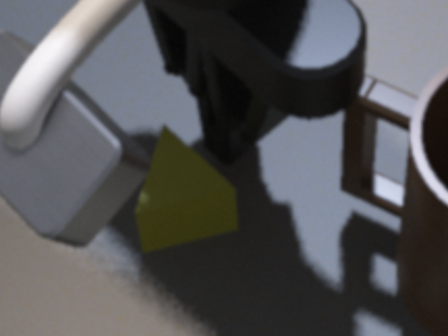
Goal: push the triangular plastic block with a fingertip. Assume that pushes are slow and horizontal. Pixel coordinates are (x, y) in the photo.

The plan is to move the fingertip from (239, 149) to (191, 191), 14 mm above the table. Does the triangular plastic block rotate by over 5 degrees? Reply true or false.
false
